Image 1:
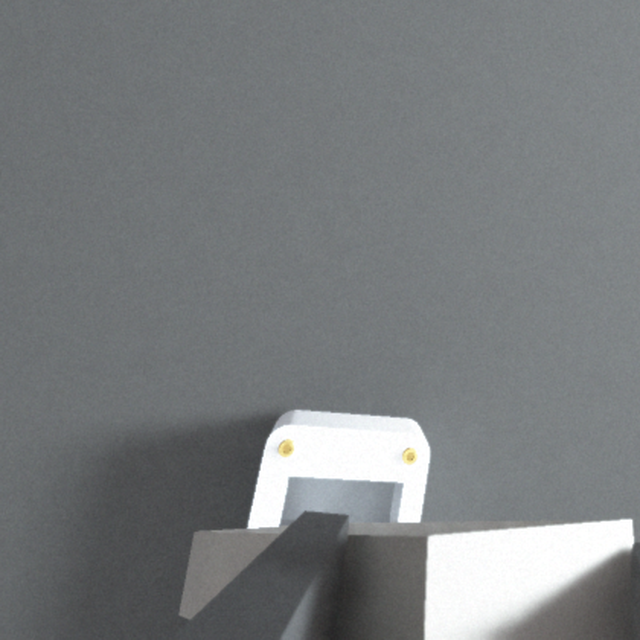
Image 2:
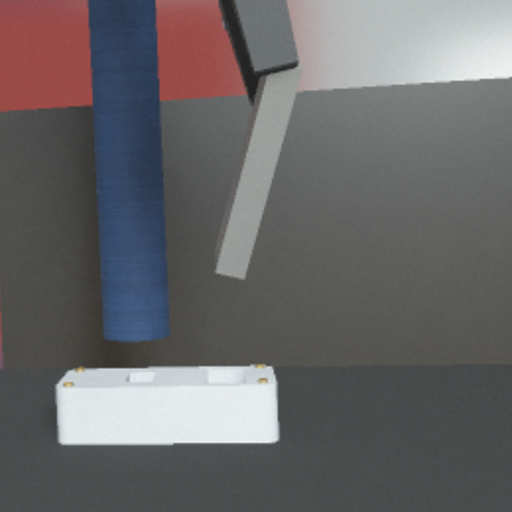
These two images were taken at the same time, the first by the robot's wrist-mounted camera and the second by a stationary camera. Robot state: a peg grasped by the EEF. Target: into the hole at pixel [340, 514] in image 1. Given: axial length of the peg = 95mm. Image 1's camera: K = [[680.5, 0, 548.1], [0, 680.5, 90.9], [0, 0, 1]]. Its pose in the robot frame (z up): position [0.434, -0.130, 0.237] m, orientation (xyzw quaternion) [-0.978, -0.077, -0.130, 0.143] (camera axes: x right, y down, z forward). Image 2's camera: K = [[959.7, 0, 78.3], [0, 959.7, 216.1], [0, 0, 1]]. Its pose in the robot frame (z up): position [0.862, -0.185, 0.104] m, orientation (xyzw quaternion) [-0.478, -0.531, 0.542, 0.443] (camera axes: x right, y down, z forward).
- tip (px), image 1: x=260, y=565
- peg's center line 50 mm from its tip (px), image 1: x=365, y=578
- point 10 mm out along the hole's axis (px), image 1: x=340, y=526
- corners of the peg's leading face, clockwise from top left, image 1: x=194, y=531, x=331, y=522, x=323, y=597, x=178, y=615
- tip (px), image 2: x=229, y=263
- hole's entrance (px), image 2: x=226, y=375
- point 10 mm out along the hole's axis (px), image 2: x=225, y=352
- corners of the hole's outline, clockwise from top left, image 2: x=207, y=369, x=245, y=368, x=246, y=382, x=206, y=383
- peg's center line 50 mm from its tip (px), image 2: x=257, y=159
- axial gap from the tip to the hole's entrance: 47.4 mm
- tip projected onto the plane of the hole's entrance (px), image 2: x=234, y=368
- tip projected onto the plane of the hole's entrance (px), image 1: x=281, y=496
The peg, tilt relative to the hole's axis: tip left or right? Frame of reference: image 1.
left
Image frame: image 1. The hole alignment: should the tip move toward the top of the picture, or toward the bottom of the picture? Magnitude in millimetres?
down, 5.4 mm
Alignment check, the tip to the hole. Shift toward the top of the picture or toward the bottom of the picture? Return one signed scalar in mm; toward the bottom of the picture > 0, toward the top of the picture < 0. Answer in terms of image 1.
5.4
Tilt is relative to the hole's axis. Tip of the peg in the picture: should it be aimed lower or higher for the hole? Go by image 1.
higher
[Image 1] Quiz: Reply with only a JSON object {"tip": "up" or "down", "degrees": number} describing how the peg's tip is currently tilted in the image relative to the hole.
{"tip": "down", "degrees": 13}
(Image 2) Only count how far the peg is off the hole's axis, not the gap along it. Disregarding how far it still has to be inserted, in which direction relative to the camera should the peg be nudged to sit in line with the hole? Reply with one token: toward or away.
toward
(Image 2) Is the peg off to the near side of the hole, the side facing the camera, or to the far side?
far
